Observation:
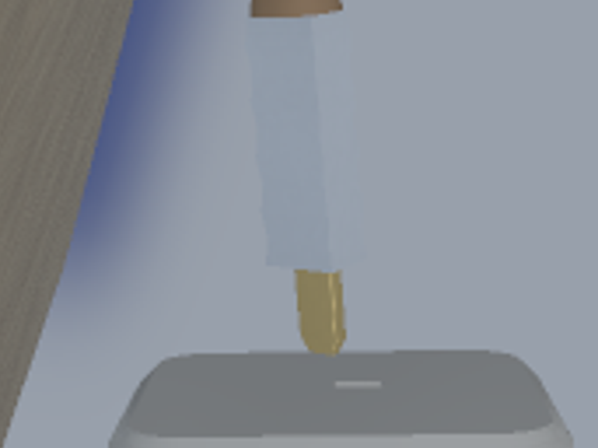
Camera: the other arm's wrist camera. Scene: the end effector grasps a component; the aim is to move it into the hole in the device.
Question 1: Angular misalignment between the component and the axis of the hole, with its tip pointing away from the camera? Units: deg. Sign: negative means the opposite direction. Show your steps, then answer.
If it were straight, the component would be seen about 78° from end-on
It's seen about 72° from end-on
Its back end leans 78 - 72 = 6° towards the camera, so its tip points away from the camera
So: 6

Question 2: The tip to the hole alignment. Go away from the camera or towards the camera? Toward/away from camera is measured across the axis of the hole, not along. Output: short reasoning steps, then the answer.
Tip at (324, 351), hole at (358, 383)
Gap along the axis ≈ 3.3 mm
Pushed straight in, it lands at (324, 392)
Its miss has a component of 8.6 px towards the camera
Scale that way ≈ 3.04 px/mm
Offset = 8.6 / 3.04 = 2.8 mm
So: Away

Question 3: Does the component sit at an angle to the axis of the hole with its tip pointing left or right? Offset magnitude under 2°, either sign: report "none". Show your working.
Tip at (324, 351)
20 mm back along its center line: (302, 93)
If it were straight, that would be at (320, 90)
The difference has a component of 17.3 px left
At about 13.51 px/mm, that's 17.3 / 13.51 = 1.3 mm
Its back end leans asin(1.3 / 20) = 4° that way, so its tip points right
So: Right

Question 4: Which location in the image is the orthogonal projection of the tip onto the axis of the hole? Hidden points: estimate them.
(358, 343)
